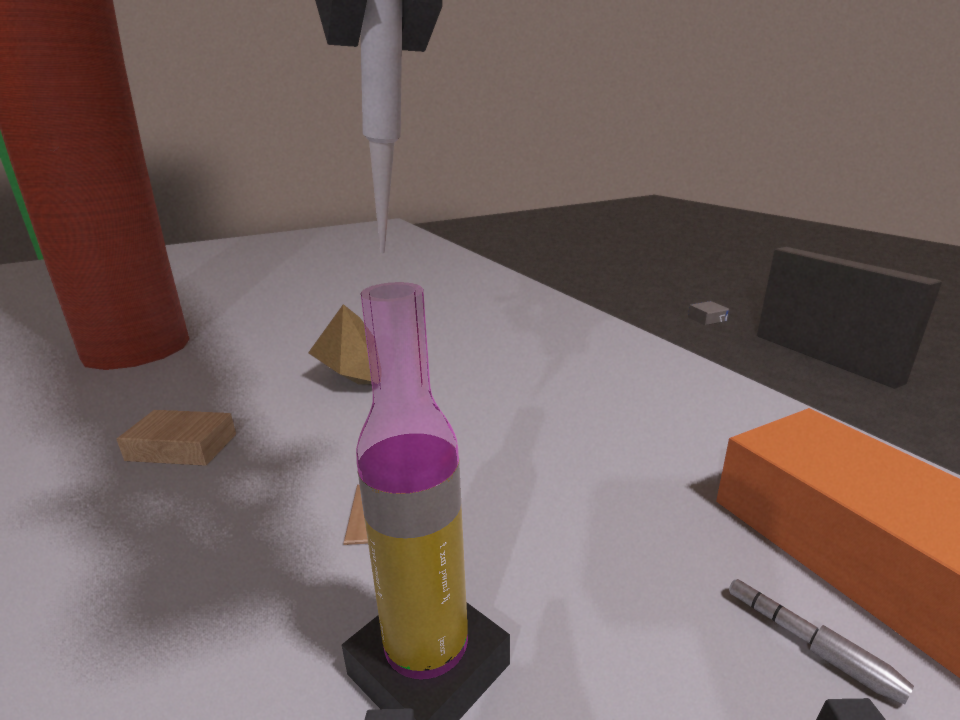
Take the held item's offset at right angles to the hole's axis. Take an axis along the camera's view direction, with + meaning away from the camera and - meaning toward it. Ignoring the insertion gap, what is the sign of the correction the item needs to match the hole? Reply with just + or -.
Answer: -

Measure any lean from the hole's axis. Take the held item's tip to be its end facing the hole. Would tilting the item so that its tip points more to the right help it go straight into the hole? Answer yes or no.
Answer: yes

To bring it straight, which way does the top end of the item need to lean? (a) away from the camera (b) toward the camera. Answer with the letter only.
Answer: a

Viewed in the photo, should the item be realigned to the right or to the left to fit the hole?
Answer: Right

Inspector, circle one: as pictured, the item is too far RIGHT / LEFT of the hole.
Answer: Left
